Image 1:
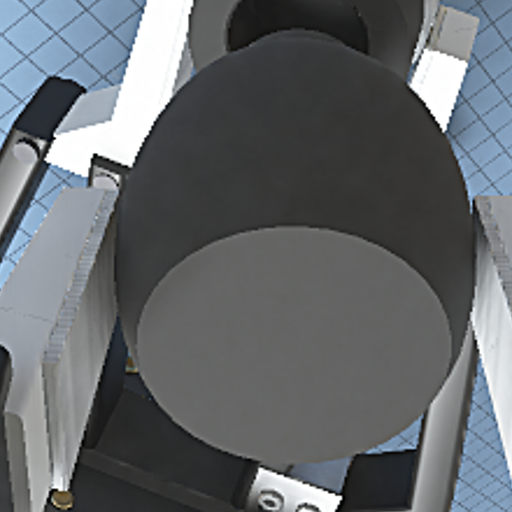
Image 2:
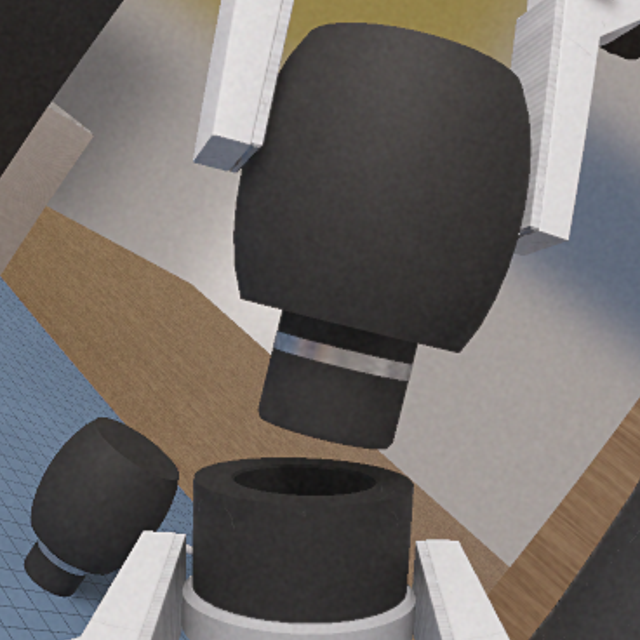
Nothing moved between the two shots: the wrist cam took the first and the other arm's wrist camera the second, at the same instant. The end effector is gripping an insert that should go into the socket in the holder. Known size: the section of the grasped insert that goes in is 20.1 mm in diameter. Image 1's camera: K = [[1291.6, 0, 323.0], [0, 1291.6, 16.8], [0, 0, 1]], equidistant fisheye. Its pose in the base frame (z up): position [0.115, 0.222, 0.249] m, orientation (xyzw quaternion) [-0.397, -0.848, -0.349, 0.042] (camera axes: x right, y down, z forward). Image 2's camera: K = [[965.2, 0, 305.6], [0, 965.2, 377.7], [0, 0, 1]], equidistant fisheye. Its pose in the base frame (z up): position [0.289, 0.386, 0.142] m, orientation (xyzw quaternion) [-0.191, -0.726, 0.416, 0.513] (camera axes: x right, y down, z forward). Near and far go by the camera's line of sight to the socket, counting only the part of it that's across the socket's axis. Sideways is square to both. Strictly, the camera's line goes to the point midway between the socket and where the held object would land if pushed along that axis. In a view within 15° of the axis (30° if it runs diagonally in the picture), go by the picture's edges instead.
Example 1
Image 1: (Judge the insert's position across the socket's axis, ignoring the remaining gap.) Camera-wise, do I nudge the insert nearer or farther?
nearer
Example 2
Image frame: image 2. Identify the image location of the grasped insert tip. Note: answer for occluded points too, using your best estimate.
(323, 431)
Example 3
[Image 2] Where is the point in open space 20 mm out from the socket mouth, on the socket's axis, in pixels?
(309, 343)
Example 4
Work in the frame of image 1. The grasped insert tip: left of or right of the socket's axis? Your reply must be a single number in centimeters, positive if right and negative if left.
+0.29
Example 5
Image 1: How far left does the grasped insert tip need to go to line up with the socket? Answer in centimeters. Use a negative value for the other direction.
+0.29
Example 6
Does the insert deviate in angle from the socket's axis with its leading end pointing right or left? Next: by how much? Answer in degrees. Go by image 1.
left, 11°
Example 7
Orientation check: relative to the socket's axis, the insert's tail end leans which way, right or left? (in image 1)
right
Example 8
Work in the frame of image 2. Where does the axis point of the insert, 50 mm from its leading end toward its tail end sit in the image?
(406, 96)
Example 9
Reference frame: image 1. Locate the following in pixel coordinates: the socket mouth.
(297, 45)
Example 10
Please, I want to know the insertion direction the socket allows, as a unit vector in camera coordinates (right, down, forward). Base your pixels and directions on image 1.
[0.19, -0.41, 0.89]
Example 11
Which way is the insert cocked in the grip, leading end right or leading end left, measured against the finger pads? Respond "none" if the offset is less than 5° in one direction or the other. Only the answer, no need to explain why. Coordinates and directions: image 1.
none
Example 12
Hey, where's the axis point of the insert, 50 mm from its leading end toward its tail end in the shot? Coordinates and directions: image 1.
(294, 322)
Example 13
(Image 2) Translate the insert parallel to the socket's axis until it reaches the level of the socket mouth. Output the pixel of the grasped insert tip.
(321, 483)
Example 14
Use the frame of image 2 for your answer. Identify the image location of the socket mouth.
(303, 478)
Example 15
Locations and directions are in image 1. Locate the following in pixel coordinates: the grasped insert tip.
(298, 91)
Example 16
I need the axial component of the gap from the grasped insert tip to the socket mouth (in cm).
0.76 cm
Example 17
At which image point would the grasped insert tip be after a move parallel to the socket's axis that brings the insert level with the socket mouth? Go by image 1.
(309, 66)
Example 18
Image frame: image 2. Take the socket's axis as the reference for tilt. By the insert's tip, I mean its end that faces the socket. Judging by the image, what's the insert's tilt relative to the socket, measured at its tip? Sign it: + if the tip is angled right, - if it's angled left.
-11°
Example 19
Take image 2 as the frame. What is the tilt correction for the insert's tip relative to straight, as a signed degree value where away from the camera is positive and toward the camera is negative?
+2°
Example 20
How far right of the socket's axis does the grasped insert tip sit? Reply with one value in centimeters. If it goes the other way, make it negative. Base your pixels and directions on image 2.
+0.26
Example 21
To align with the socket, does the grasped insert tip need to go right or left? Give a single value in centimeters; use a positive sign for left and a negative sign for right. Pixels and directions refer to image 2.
+0.26
